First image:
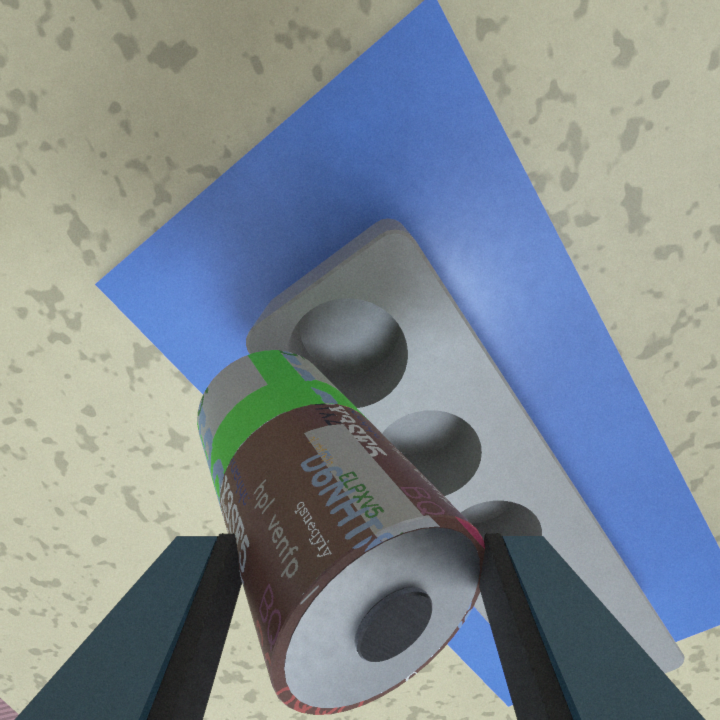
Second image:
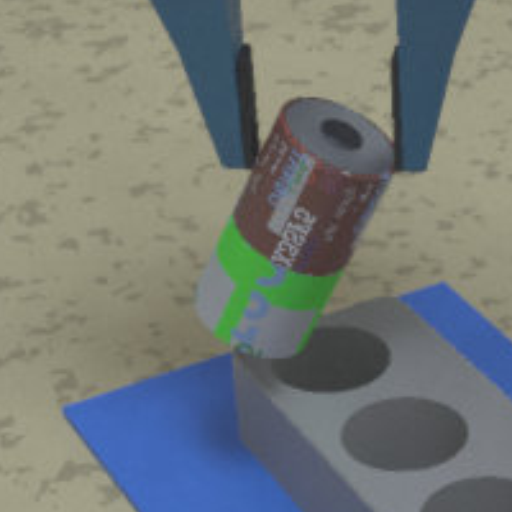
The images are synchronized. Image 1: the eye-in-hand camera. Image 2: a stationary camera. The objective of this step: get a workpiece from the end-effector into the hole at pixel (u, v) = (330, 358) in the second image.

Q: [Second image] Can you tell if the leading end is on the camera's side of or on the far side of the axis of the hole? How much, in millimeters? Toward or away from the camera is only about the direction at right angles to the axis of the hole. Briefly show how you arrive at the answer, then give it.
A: The second image: leading end at (250, 317), hole at (330, 358)
The first image: leading end at (266, 411), hole at (347, 356)
Let g be the gap along the axis, d the offset away from the second image's camera, and s the offset to the right in the second image
s ≈ -21.0 mm
In the second image it looks 12.4 mm out along the axis: 0.84 g + 0.55 d + 0.01 s = 12.4
In the first image it looks 15.0 mm out along the axis: 0.39 g - 0.89 d - 0.24 s = 15.0
Solving: g = 17.4 mm, d = -3.6 mm
Answer: Camera's side, 3.6 mm
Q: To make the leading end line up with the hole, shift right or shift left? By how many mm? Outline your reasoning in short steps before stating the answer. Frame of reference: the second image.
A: Leading end at (250, 317), hole at (330, 358)
Gap along the axis ≈ 17.4 mm
Pushed straight in, it lands at (255, 371)
Its miss has a component of 75.9 px left
Scale that way ≈ 3.62 px/mm
Offset = 75.9 / 3.62 = 21.0 mm
Answer: Right, 21.0 mm
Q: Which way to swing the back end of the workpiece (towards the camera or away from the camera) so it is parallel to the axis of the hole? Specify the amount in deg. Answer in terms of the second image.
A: Away, 6°
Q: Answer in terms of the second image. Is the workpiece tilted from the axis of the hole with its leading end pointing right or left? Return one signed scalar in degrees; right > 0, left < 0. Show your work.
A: Leading end at (250, 317)
50 mm back along its center line: (323, 171)
If it were straight, that would be at (234, 150)
The difference has a component of 87.1 px right
At about 3.93 px/mm, that's 87.1 / 3.93 = 22.2 mm
Its back end leans asin(22.2 / 50) = 26° that way, so its leading end points left
Answer: -26
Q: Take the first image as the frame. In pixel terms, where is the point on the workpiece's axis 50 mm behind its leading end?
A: (355, 559)
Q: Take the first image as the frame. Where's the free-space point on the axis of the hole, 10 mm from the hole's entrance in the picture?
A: (347, 371)
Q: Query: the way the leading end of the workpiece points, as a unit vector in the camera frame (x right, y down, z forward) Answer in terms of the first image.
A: [-0.45, -0.36, 0.82]
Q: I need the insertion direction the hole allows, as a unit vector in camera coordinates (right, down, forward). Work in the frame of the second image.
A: [0.05, 0.77, 0.63]
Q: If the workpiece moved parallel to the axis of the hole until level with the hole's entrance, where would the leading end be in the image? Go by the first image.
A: (278, 380)
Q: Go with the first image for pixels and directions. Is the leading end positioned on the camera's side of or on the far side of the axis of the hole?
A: Far side
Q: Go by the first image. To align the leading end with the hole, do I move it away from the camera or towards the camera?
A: Towards
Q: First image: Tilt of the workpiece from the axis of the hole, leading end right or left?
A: Left
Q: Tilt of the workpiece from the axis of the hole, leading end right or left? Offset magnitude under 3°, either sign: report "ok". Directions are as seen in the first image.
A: Left
